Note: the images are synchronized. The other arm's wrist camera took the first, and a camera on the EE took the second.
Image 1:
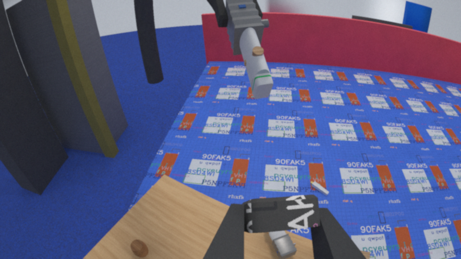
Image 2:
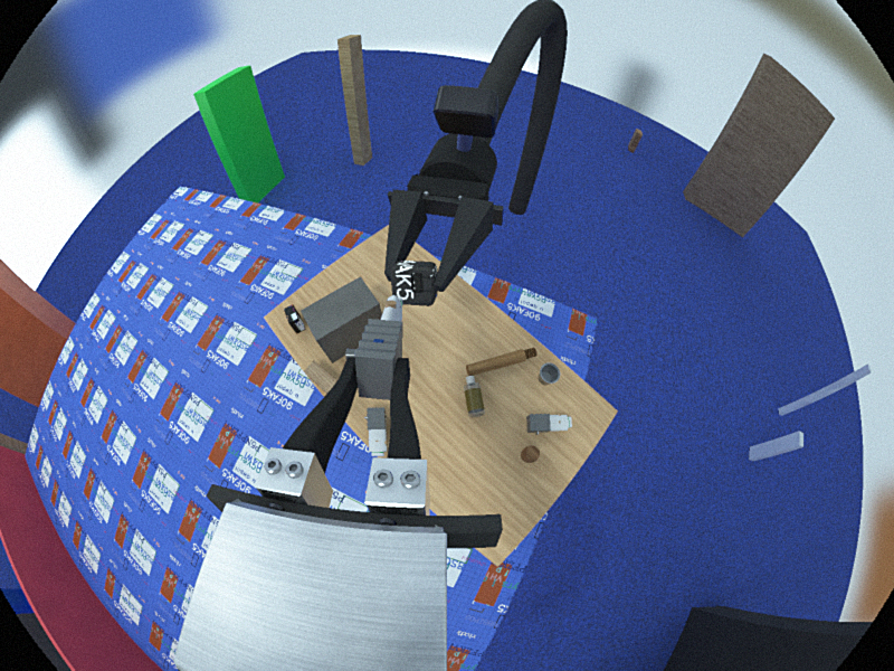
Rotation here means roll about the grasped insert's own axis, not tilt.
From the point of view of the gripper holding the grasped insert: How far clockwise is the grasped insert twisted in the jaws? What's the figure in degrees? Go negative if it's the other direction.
+6
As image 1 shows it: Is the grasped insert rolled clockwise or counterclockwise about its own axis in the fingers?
counterclockwise
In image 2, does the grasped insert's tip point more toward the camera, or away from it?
away
